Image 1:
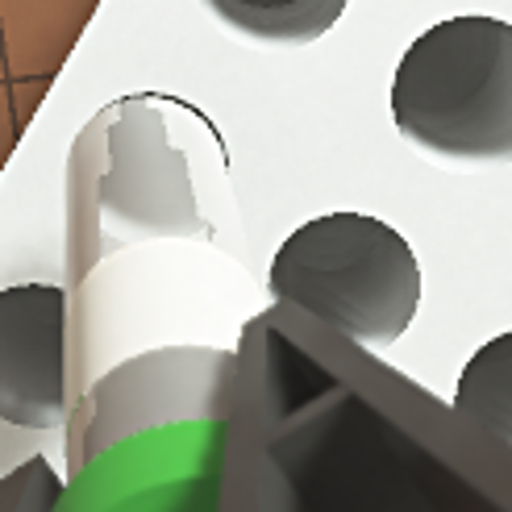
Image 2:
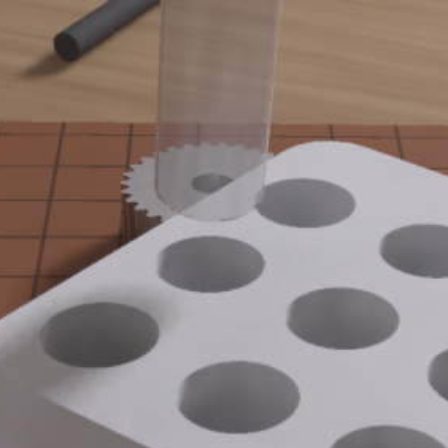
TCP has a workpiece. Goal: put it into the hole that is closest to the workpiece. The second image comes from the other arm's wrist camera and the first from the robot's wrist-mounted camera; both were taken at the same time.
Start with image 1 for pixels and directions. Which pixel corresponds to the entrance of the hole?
[150, 170]
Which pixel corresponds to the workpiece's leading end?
[144, 173]
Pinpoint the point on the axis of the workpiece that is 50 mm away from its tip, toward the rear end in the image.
[171, 360]
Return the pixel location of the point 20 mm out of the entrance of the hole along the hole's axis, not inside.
[141, 211]
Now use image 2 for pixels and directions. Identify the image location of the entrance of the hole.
[209, 263]
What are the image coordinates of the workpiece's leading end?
[208, 193]
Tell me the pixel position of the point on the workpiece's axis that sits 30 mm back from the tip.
[220, 13]
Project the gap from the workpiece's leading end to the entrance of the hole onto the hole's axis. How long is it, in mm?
11 mm
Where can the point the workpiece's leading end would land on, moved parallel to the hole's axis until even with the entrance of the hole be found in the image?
[210, 256]
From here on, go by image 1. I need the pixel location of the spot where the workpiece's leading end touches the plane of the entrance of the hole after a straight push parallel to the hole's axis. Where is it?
[149, 152]
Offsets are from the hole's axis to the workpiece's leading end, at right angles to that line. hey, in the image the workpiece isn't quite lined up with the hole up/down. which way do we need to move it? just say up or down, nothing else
down
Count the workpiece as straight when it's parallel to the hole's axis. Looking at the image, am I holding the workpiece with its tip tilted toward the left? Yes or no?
Yes
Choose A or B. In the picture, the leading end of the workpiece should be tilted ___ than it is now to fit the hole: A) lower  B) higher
A
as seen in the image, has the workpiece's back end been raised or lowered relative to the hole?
it's been lowered.
